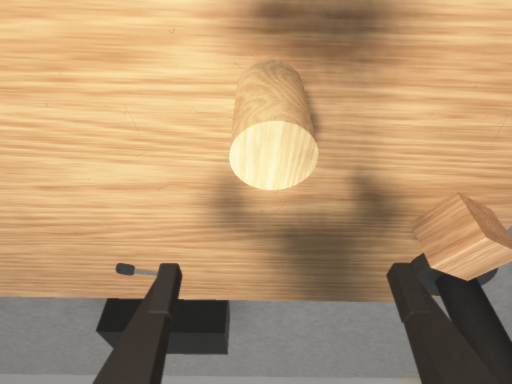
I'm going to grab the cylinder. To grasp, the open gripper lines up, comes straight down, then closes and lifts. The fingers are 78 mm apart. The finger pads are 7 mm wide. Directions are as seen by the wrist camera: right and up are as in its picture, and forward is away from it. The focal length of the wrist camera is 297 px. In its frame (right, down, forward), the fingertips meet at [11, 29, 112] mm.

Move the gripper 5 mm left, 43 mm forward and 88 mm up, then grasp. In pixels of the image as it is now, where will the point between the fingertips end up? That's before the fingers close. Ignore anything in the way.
[267, 79]

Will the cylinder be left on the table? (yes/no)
yes

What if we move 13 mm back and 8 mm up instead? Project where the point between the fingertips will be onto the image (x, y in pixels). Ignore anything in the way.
[288, 255]

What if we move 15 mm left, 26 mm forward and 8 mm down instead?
[246, 271]
